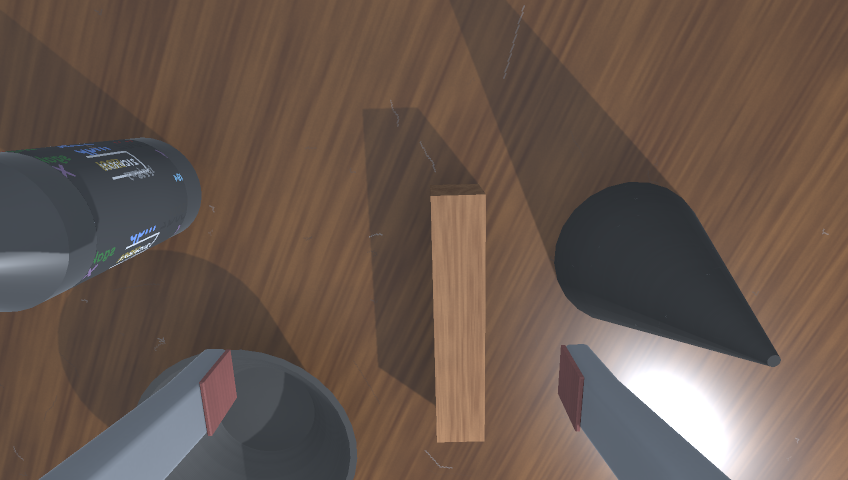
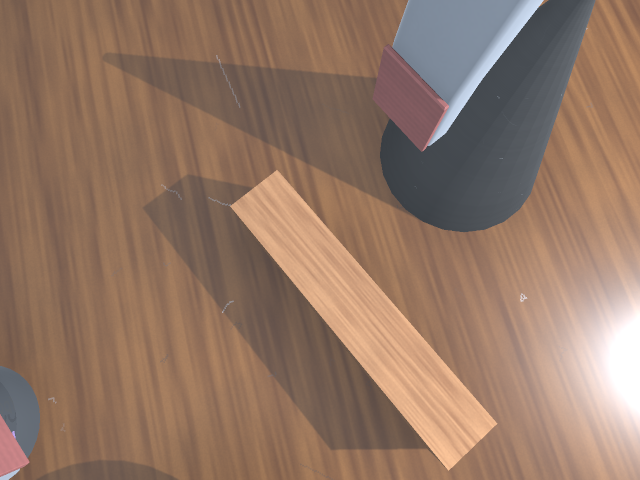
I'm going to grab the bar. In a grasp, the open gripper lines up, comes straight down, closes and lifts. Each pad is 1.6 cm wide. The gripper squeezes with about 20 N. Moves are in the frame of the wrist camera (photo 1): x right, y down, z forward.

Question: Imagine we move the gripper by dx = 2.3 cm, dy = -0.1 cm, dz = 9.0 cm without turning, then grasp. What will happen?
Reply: It's held firmly, and lifts cleanly.
